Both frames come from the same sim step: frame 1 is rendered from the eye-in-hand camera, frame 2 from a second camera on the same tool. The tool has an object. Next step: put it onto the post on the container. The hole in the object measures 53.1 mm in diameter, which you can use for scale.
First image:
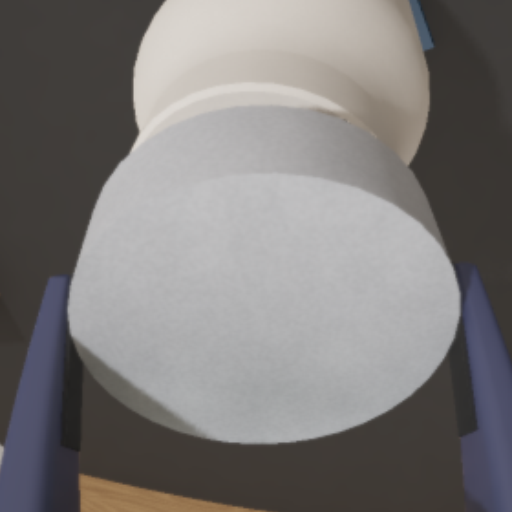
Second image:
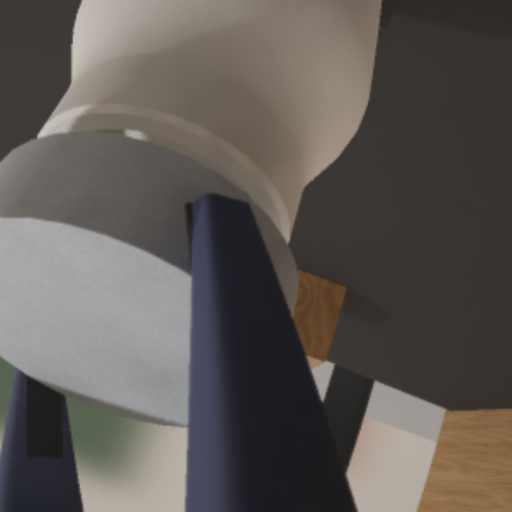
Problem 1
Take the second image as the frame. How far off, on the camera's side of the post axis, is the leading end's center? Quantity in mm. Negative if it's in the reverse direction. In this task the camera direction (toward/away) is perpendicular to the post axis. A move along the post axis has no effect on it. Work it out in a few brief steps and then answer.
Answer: The second image: leading end at (134, 261), post at (153, 210)
The first image: leading end at (262, 259), post at (260, 212)
Let g be the gap along the axis, d the offset away from the second image's camera, and s the offset to the right in the second image
s ≈ 0.5 mm
In the second image it looks 9.6 mm out along the axis: 0.85 g + 0.53 d = 9.6
In the first image it looks 1.7 mm across the axis (right is positive): -0.9 d + 0.44 s = 1.7
Solving: g = 12.3 mm, d = -1.6 mm
So: 1.6
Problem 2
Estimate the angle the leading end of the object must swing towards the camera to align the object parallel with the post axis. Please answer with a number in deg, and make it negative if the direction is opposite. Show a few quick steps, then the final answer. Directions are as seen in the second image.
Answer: If it were straight, the object would be seen about 63° from end-on
It's seen about 56° from end-on
Its tail end leans 63 - 56 = 7° closer to the camera, so its leading end points farther from the camera
So: 7
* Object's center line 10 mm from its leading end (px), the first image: (263, 301)
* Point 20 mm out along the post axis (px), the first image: (247, 291)
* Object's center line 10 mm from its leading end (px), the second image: (114, 306)
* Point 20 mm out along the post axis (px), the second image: (113, 299)
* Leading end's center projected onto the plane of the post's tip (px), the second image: (158, 207)
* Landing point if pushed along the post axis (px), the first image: (269, 213)
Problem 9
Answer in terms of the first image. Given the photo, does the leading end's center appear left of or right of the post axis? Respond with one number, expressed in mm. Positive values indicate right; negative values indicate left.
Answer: 1.7
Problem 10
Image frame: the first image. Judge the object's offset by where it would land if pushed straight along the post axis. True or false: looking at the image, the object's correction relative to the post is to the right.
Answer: False
